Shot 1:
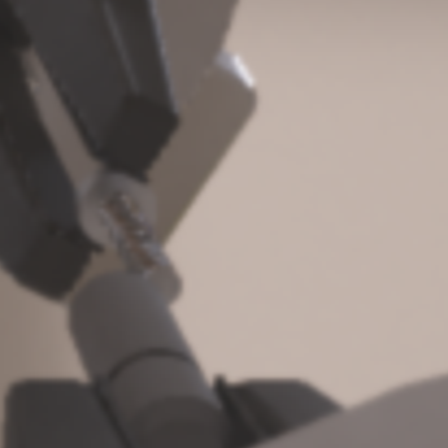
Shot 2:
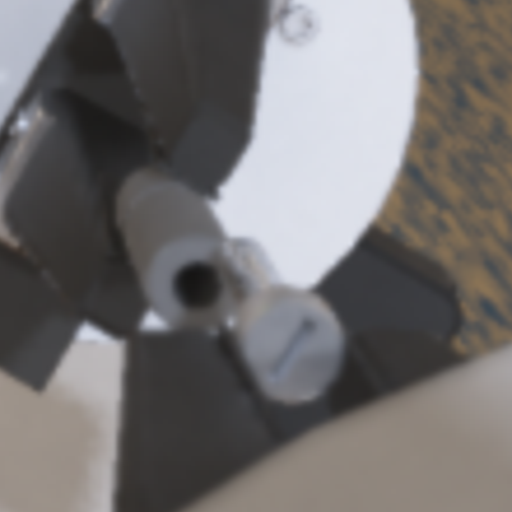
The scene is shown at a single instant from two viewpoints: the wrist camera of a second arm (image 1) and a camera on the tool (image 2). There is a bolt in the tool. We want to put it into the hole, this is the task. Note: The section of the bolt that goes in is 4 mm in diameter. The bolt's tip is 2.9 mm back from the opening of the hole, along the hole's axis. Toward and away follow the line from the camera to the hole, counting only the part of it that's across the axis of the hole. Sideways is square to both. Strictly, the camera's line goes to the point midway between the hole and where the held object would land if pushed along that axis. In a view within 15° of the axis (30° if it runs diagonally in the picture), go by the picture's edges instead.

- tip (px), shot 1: (161, 288)
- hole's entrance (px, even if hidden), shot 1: (116, 315)
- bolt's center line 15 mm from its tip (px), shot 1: (128, 229)
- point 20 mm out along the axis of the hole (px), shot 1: (75, 225)
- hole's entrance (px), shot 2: (197, 286)
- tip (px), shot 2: (242, 259)
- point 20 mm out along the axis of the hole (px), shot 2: (239, 373)
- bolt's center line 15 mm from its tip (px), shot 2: (272, 314)
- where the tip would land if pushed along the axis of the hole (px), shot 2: (236, 248)
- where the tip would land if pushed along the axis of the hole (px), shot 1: (168, 302)

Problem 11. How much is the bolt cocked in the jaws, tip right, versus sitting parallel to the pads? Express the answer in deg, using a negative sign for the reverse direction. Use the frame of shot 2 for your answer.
3.2

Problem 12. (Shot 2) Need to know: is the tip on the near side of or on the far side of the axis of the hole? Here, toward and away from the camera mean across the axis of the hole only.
near side

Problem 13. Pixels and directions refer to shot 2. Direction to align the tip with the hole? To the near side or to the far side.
far side

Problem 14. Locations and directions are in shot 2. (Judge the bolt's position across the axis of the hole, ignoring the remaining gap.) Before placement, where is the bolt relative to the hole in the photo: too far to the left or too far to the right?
It's too far to the right.

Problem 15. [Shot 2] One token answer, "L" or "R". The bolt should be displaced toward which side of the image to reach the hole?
L
